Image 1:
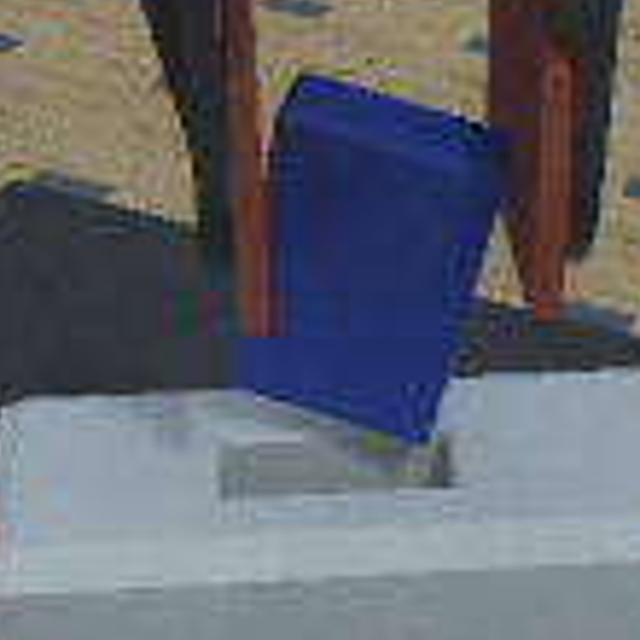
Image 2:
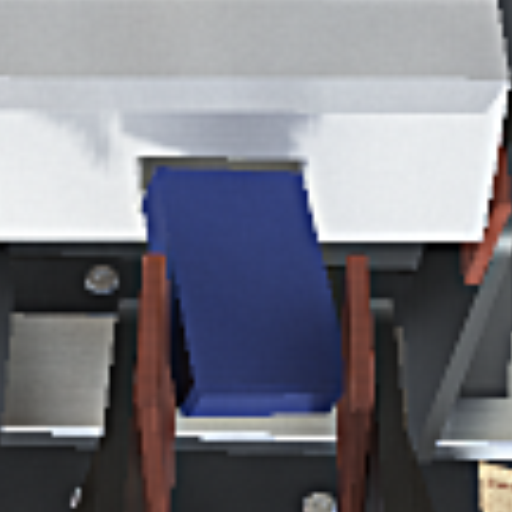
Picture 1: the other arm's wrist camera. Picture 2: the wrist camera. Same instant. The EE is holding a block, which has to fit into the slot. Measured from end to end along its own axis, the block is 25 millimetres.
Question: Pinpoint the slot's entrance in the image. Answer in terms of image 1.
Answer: (336, 460)
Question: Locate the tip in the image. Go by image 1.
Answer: (335, 398)
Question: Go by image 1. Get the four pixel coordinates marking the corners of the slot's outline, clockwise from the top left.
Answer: (223, 439), (443, 427), (453, 482), (224, 494)
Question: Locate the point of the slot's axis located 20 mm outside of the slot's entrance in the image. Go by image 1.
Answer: (329, 221)
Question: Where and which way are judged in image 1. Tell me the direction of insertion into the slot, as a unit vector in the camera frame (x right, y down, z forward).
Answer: [0.01, 0.79, 0.61]
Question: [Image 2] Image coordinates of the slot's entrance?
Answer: (220, 185)
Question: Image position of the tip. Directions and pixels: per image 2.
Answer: (221, 181)
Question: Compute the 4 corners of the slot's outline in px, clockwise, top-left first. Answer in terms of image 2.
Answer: (137, 160), (301, 161), (300, 209), (141, 208)
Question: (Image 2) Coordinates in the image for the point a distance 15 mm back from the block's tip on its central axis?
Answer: (247, 309)
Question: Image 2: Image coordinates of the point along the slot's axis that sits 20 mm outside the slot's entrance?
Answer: (216, 335)
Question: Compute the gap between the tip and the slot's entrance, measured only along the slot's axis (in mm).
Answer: 3.1
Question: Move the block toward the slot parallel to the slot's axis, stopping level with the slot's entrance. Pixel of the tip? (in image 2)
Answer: (221, 160)
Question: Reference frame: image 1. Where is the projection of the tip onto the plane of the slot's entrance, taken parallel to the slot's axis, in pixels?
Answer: (336, 432)
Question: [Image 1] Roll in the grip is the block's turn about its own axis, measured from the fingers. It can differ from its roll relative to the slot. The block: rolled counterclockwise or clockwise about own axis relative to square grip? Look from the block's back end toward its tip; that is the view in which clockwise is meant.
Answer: Clockwise
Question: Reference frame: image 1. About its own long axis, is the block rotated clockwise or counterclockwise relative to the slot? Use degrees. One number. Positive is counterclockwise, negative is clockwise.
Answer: -17
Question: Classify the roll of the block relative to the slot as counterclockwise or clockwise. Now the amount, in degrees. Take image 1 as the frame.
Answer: 17° clockwise
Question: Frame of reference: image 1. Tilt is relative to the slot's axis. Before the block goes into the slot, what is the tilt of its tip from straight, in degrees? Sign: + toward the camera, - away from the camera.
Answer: -10°
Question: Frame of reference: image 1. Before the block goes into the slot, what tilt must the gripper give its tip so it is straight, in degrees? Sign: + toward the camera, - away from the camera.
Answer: +10°
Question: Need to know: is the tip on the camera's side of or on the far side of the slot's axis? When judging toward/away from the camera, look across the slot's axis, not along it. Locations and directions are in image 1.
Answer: Far side
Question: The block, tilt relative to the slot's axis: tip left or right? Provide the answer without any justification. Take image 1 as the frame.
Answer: Left
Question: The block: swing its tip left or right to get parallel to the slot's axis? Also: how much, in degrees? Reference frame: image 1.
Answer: 11° right
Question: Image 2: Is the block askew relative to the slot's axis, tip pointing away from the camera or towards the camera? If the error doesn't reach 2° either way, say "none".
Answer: Towards
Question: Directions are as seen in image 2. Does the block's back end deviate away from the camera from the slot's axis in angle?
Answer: Yes
